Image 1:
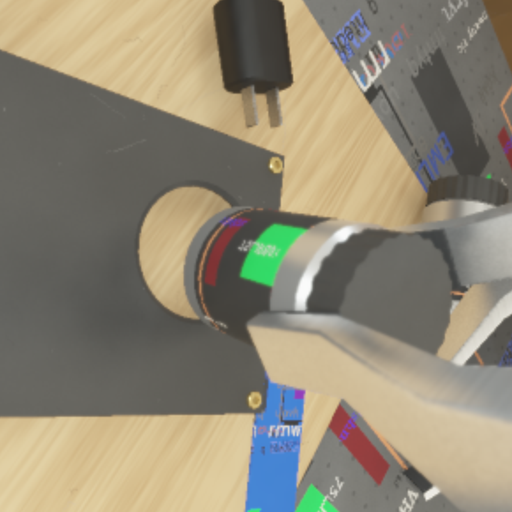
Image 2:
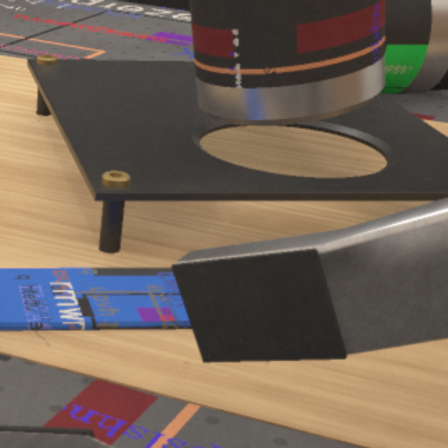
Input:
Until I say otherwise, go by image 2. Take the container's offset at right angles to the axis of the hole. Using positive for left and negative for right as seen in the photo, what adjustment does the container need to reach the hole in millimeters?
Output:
-2.6 mm
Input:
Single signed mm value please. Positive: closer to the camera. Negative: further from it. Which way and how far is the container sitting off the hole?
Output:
8.4
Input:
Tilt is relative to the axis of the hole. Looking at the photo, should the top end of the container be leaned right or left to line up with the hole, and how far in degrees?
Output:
Right, 12°
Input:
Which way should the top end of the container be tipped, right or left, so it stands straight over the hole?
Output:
It should be tipped right.
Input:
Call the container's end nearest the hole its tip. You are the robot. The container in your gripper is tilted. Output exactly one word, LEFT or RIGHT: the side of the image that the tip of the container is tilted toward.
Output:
RIGHT
